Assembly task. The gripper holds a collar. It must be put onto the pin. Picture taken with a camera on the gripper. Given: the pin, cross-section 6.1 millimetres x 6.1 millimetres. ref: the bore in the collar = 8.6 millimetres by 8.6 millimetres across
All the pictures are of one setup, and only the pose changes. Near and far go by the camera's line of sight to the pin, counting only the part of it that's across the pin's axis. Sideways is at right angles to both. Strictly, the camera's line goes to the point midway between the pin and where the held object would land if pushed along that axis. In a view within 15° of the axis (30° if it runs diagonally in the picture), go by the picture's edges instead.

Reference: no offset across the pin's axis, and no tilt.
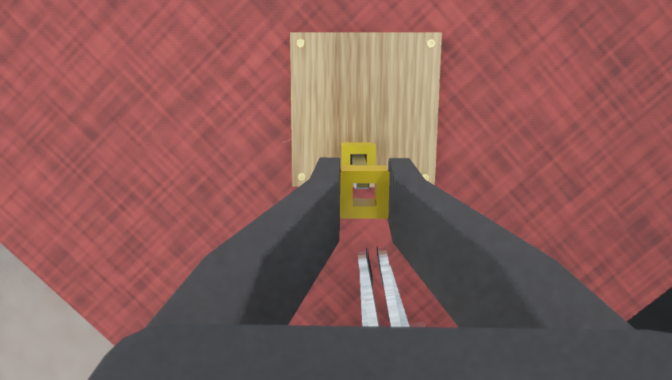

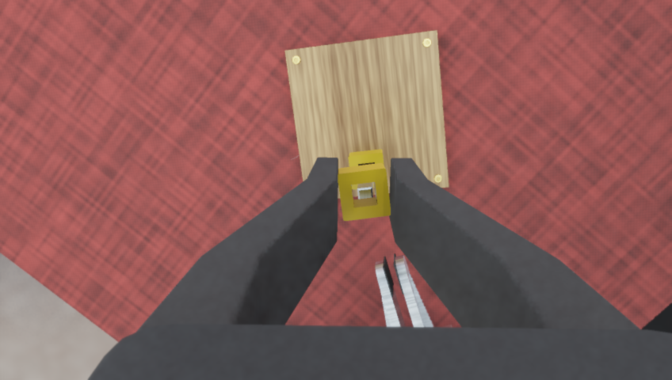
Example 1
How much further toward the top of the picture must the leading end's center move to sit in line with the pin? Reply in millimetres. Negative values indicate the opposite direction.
-5

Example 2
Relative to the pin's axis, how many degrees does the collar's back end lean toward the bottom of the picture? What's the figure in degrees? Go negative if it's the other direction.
-1

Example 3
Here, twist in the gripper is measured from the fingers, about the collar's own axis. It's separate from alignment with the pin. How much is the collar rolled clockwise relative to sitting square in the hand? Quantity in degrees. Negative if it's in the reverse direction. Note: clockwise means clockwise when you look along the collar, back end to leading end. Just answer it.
-8
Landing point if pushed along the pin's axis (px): (363, 182)
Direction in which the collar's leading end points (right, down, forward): [0.02, -0.20, 0.98]

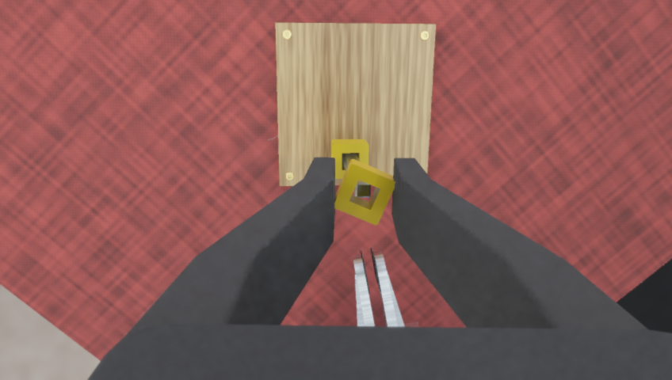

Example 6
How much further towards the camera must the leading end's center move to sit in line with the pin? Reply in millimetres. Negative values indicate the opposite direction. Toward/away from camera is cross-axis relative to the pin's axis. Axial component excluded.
-1

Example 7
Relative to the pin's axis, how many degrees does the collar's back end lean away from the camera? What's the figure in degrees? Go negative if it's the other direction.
-5

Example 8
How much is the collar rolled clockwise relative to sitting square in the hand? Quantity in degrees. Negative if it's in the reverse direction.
23
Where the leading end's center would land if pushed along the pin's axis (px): (362, 186)
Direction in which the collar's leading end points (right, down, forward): [0.02, -0.20, 0.98]
